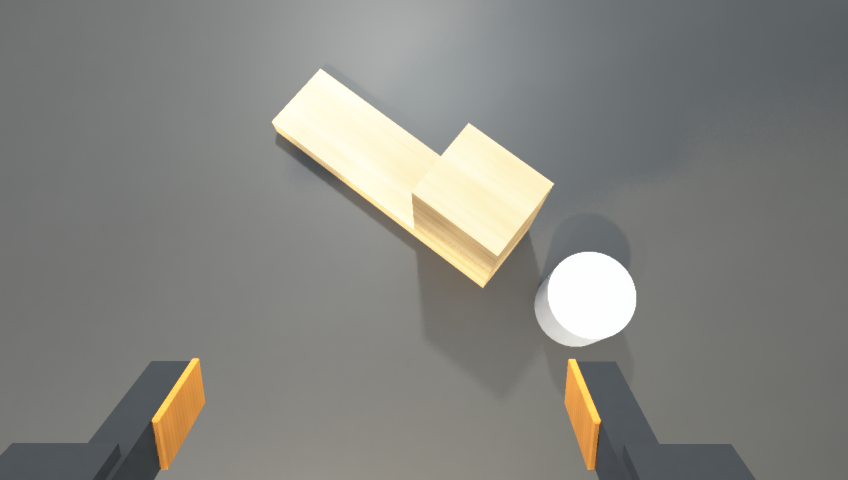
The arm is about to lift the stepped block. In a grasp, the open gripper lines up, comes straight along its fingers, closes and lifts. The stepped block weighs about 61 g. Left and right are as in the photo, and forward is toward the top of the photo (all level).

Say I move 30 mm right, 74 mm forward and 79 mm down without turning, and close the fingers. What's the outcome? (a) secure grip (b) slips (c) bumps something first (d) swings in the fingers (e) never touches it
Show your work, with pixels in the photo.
Open fingertips: (369, 191) and (590, 191)
Their height above the table: 42 mm
Way in: clear.
The fingers overlap it by 26 mm from their tips.
Width at the pads: 49 mm
Once gripped, the pads press on it head-on.
Weight: about 61 g
Center of mass: (444, 194)
The pads can hold that.
Answer: a

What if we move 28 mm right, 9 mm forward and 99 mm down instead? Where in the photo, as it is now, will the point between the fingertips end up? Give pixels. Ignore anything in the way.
(474, 367)

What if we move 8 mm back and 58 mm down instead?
(395, 413)

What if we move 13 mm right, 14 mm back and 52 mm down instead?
(438, 434)

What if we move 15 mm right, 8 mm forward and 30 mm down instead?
(446, 355)
